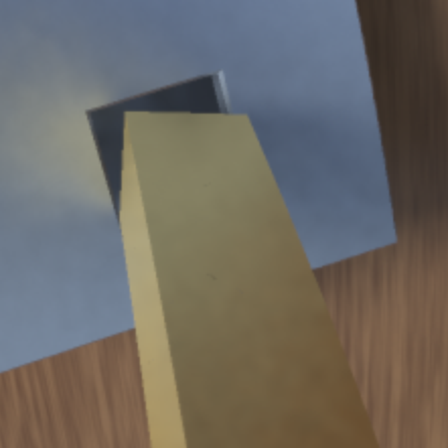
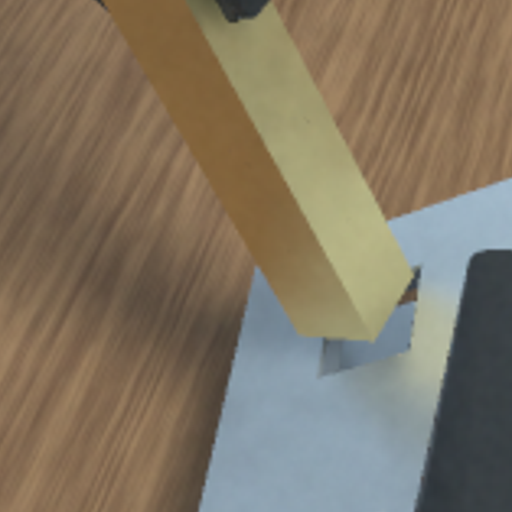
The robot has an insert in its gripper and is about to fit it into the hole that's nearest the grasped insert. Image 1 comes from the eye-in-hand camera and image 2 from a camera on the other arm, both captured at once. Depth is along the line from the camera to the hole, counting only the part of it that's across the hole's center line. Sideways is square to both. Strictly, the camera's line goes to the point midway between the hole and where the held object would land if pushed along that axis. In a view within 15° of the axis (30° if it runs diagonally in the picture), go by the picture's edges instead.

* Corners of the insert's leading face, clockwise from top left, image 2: x=342, y=277, x=410, y=280, x=374, y=341, x=305, y=335
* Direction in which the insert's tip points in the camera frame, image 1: [-0.01, -0.65, 0.76]
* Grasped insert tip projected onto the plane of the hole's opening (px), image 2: x=368, y=318
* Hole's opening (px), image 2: x=369, y=320
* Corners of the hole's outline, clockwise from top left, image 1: x=90, y=113, x=219, y=73, x=247, y=195, x=125, y=234
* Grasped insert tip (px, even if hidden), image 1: x=181, y=165
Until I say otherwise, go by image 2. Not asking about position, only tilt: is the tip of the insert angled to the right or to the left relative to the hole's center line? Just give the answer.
Left
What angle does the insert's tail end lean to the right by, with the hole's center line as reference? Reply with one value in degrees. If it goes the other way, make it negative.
+12
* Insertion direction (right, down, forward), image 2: [0.56, 0.63, 0.53]
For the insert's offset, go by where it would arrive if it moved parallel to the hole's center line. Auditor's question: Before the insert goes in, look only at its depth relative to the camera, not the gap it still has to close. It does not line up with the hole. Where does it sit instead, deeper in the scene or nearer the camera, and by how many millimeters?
Deeper in the scene, 0.8 mm
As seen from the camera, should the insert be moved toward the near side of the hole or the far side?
near
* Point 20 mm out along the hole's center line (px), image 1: x=210, y=198
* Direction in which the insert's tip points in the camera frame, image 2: [0.40, 0.75, 0.52]
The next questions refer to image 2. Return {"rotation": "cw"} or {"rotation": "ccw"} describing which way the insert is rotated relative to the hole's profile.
{"rotation": "cw"}
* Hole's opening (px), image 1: x=171, y=154
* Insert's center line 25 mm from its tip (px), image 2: x=304, y=210
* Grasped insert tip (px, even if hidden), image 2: x=358, y=308
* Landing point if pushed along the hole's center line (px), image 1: x=175, y=158
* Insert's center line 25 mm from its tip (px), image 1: x=205, y=255
